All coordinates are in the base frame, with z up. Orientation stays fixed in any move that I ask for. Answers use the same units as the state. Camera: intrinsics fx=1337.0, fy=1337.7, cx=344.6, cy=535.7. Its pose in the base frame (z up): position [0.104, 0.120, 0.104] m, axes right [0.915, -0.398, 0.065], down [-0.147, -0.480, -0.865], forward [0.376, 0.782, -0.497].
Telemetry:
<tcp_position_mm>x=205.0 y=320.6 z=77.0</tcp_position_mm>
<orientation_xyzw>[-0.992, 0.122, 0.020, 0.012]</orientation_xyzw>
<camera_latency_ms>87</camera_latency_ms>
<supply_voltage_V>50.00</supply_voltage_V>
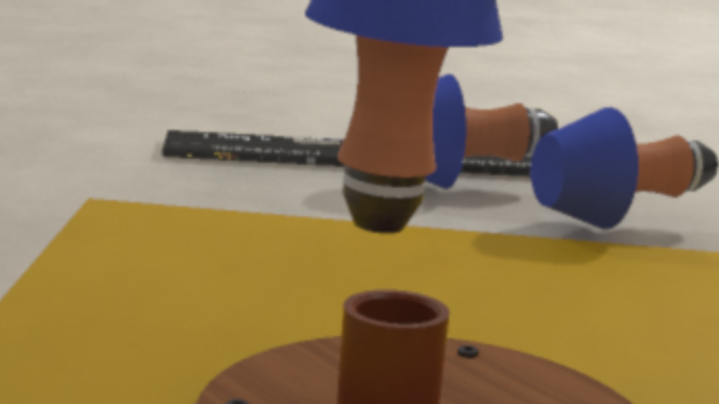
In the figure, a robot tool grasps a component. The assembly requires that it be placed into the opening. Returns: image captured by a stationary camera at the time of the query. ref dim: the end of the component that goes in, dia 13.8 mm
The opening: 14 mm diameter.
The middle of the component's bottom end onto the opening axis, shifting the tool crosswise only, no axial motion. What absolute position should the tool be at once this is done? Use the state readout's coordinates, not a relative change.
x=205.9 y=313.0 z=77.0
